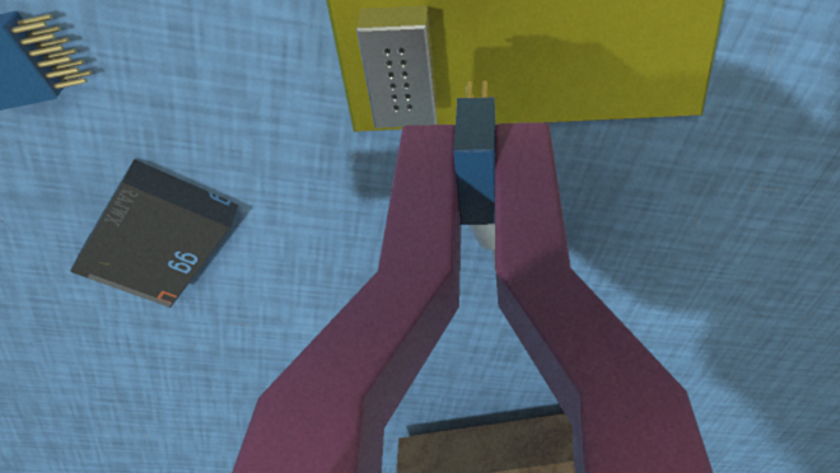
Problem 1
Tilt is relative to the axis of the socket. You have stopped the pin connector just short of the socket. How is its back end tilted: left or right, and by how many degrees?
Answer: Left, 2°
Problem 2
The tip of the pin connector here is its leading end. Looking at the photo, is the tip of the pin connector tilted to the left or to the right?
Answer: To the right.
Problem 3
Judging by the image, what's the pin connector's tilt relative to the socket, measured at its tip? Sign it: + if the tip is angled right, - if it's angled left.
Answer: 2°
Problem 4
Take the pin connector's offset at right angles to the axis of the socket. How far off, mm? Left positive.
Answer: -14.7 mm
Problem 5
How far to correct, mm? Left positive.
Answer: 14.7 mm
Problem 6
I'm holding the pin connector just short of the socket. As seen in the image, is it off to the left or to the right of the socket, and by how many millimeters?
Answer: To the right, 14.7 mm
